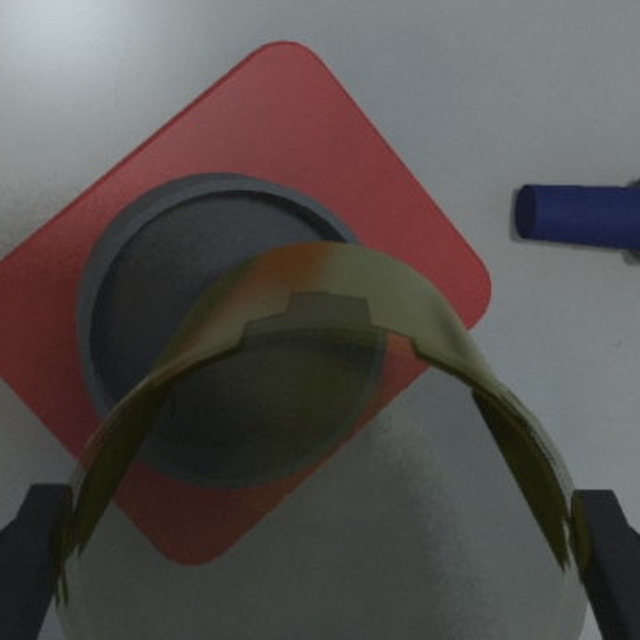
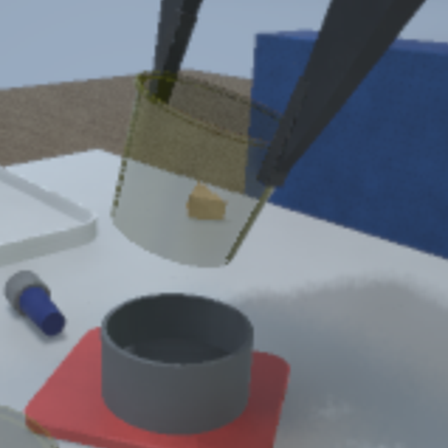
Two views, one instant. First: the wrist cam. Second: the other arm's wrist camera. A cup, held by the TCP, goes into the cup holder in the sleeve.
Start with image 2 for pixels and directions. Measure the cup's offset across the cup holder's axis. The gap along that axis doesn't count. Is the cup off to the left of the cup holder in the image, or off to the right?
It's off to the left.

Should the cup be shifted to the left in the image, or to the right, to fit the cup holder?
It should be shifted to the right.

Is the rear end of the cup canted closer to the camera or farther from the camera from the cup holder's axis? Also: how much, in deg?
closer, 3 degrees

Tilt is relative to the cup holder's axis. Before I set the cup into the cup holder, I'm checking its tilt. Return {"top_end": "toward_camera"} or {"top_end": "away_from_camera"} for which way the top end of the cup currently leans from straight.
{"top_end": "toward_camera"}

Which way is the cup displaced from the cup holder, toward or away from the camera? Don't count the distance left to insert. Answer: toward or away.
away

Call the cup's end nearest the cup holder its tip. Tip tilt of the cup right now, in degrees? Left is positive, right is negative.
+18°

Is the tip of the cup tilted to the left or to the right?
The tip is tilted to the left.
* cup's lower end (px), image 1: x=322, y=388
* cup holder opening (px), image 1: x=237, y=334
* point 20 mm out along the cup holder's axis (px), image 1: x=256, y=356
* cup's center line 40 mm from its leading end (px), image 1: x=321, y=535
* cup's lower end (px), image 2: x=173, y=232
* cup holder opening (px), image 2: x=177, y=326
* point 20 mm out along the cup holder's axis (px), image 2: x=178, y=276
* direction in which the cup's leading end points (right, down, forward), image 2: [-0.32, 0.86, 0.41]
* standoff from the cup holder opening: 34 mm
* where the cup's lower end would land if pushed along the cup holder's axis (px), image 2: x=170, y=316
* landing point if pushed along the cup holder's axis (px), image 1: x=279, y=345

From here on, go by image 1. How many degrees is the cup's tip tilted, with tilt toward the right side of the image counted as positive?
13°

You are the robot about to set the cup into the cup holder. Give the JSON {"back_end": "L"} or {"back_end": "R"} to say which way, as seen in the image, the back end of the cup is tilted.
{"back_end": "L"}

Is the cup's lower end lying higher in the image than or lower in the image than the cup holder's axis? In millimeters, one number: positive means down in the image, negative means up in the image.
+2

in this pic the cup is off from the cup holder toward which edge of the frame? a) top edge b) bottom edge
b
